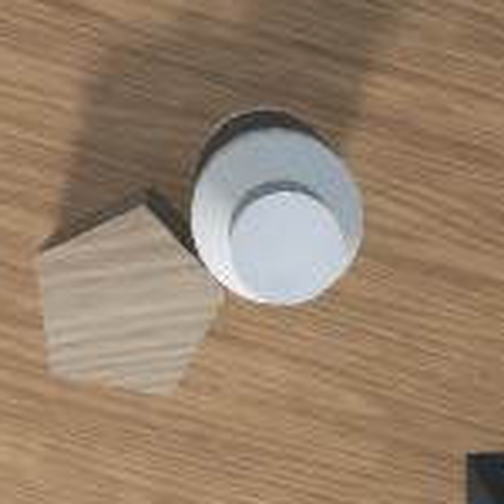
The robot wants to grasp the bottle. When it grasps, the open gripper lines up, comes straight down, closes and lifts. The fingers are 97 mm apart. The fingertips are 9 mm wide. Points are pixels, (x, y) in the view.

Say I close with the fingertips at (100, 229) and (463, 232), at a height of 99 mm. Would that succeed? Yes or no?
Yes
